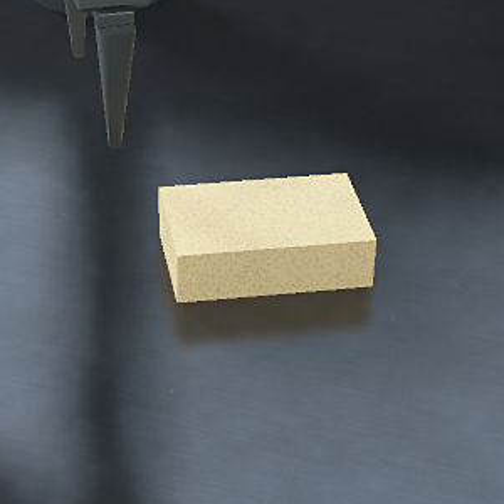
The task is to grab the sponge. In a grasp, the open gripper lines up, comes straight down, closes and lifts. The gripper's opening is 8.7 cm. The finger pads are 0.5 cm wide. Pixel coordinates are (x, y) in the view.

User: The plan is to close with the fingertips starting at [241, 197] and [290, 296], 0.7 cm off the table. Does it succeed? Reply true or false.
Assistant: true
